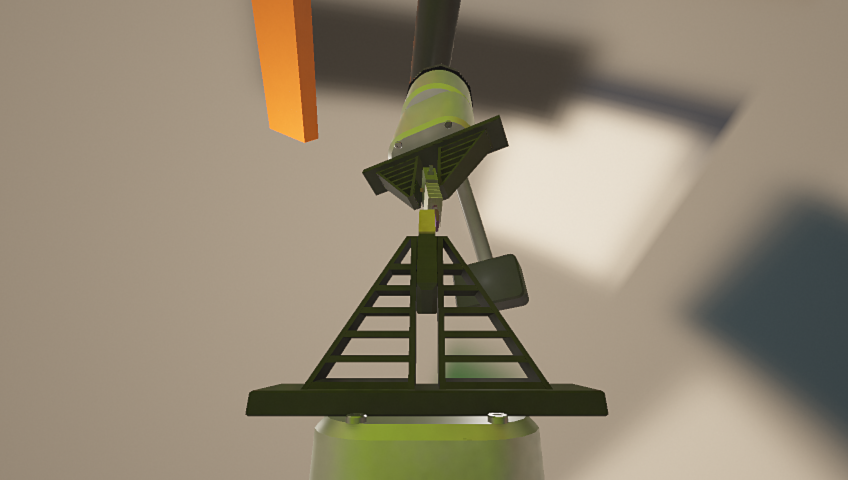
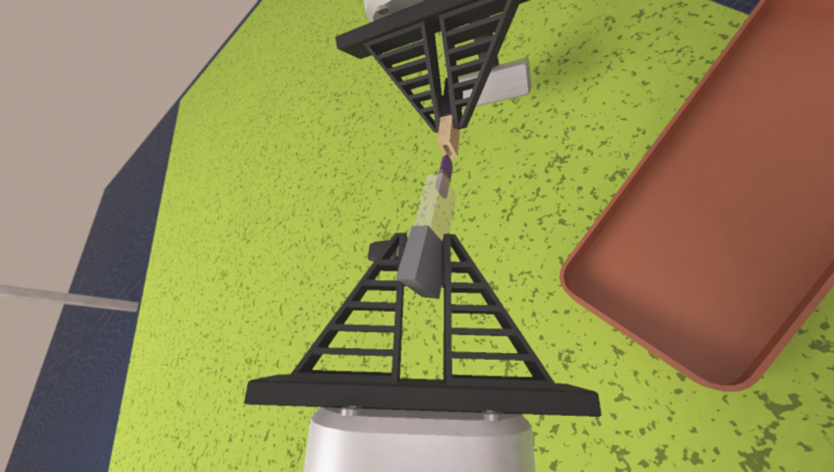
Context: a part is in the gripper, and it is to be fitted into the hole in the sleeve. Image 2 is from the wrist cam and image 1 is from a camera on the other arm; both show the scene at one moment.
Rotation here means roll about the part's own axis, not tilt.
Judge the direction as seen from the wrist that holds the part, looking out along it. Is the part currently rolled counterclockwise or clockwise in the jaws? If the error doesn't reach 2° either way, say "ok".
counterclockwise
